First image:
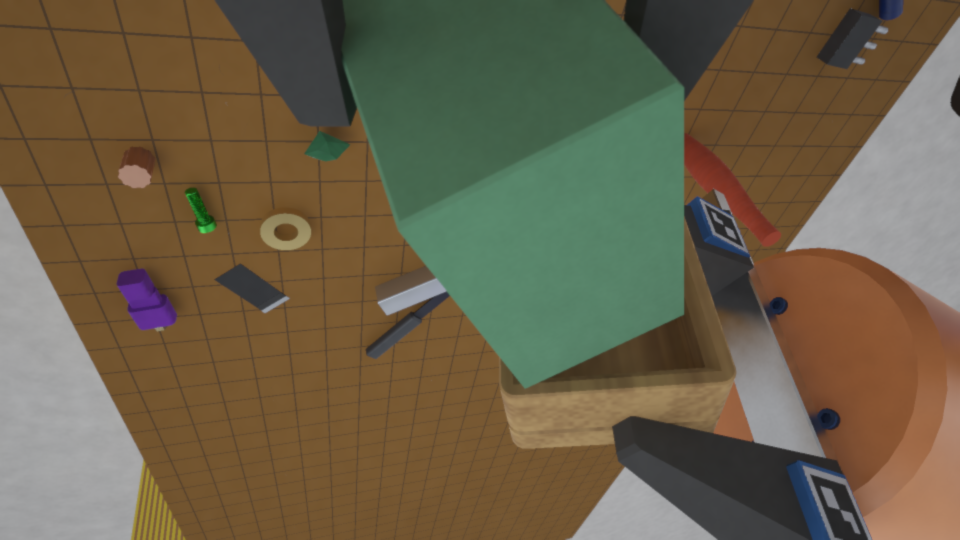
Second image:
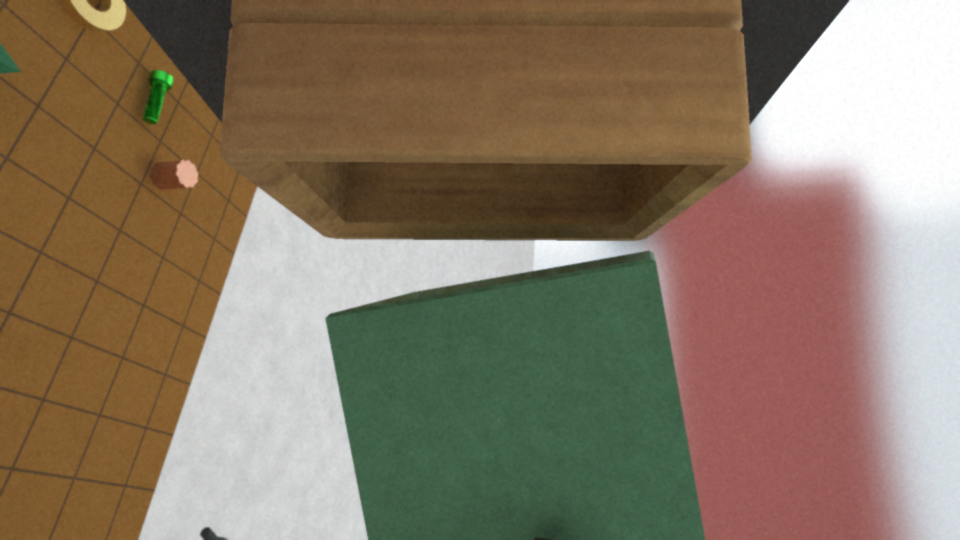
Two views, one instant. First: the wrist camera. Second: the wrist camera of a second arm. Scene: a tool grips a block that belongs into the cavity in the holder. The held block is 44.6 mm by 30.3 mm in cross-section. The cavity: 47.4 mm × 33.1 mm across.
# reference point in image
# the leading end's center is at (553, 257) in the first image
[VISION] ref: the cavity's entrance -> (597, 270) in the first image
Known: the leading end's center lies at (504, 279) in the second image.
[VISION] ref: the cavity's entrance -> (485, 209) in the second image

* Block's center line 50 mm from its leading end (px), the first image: (472, 53)
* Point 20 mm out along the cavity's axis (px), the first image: (598, 199)
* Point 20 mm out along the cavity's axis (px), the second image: (484, 353)
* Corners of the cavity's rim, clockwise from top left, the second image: (270, 167), (701, 171), (624, 236), (345, 234)
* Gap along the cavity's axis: 9 mm
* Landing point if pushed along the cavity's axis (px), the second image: (504, 224)
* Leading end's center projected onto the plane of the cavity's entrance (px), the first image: (555, 285)

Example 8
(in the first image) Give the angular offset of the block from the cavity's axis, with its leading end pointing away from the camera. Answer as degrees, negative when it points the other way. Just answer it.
11.8

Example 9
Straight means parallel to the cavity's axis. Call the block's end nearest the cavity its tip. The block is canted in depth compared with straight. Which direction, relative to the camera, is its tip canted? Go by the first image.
Away from the camera

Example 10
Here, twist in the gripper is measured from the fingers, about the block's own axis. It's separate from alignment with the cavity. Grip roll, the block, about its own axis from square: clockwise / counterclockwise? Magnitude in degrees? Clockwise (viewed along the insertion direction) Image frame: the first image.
Counterclockwise, 19.9°

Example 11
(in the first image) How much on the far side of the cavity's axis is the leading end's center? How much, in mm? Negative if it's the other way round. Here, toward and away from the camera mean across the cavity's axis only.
-4

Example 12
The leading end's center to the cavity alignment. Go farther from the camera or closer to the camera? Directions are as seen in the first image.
Farther

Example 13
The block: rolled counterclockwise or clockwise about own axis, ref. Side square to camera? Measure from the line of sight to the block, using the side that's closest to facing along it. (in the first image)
Counterclockwise

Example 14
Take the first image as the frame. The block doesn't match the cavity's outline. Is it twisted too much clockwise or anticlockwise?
anticlockwise

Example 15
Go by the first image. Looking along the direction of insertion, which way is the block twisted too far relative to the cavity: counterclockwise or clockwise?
counterclockwise

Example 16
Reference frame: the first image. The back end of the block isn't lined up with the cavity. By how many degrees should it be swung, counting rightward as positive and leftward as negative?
+8.6°

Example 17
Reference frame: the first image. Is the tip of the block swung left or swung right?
It's swung right.

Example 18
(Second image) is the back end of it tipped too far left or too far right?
right
